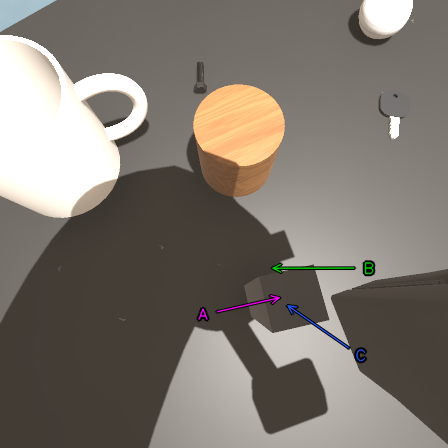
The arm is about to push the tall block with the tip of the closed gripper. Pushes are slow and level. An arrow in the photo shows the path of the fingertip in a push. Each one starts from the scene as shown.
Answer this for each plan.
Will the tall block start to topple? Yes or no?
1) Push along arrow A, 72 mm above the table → Yes
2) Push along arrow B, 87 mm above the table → Yes
